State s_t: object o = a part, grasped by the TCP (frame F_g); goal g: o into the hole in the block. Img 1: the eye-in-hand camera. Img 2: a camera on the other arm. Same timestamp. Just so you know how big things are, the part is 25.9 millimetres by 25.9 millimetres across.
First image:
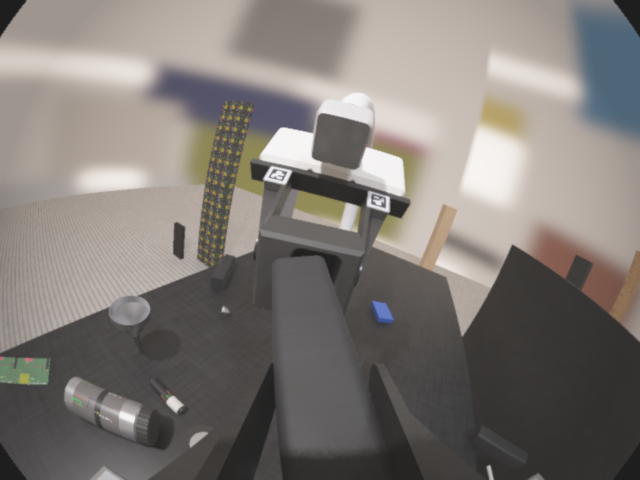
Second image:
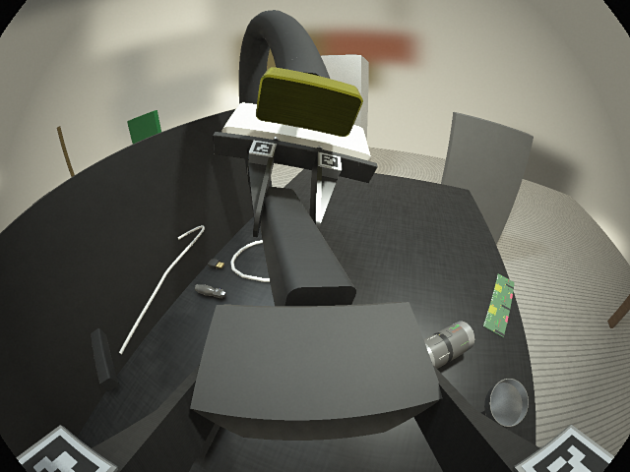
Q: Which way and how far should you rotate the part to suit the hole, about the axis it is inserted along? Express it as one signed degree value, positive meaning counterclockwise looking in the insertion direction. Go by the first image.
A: -12°

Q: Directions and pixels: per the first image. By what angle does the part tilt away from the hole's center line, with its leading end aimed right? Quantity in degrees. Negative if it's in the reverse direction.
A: -13

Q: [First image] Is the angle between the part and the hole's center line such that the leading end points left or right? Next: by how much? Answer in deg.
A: left, 13°

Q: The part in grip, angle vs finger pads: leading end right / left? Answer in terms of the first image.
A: left

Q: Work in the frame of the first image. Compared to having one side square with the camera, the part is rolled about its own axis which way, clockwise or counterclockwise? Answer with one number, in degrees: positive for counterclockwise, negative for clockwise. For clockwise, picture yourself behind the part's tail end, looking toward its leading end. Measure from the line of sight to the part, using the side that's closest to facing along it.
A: -5

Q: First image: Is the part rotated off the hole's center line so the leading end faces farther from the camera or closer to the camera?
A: closer
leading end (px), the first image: (299, 278)
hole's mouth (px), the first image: (313, 275)
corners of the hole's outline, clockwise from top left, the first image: (292, 247), (343, 258), (331, 299), (285, 290)
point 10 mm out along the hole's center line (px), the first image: (311, 284)
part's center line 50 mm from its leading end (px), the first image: (313, 363)
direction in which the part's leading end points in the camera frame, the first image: [-0.16, -0.46, 0.87]
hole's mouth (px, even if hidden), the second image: (299, 334)
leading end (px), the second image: (317, 313)
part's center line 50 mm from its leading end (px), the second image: (291, 243)
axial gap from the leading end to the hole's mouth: 8.5 mm
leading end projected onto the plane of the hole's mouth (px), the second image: (319, 332)
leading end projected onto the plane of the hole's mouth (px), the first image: (301, 270)
